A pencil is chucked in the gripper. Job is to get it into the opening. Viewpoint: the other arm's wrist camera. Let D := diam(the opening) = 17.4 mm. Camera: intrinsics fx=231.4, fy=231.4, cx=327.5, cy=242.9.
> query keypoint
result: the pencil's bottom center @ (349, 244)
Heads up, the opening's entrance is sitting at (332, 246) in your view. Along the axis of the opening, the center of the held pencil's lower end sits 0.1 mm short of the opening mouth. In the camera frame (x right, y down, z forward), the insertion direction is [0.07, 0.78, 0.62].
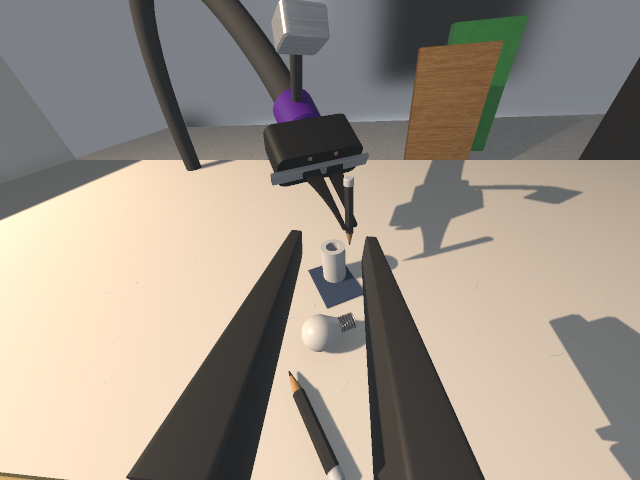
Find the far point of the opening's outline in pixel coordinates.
(332, 242)
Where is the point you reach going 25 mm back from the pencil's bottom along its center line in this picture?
(349, 228)
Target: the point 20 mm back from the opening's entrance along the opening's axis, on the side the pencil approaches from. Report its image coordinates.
(331, 233)
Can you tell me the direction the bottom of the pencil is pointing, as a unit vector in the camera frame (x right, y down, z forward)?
[0.07, 0.78, 0.62]
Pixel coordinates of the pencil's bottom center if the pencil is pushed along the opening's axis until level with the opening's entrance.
(349, 245)
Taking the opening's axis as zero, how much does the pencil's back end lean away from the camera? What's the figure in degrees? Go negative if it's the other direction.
0
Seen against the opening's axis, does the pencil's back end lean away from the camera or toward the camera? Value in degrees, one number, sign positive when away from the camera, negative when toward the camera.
0
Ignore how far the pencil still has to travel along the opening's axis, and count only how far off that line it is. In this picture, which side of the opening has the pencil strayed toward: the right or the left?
It has strayed toward the right.
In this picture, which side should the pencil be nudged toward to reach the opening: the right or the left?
It should be nudged toward the left.
